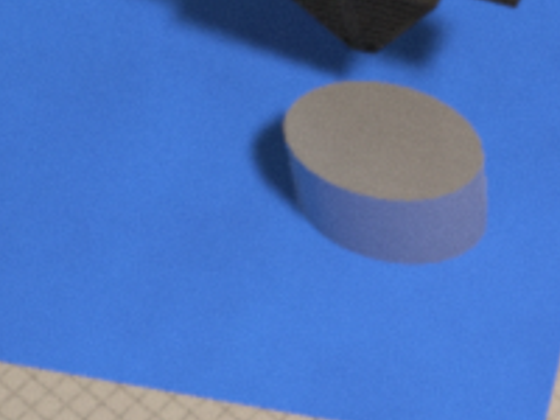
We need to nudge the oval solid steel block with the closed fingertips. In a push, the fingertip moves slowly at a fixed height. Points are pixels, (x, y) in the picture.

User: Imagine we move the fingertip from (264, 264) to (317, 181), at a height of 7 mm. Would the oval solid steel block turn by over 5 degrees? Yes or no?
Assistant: Yes
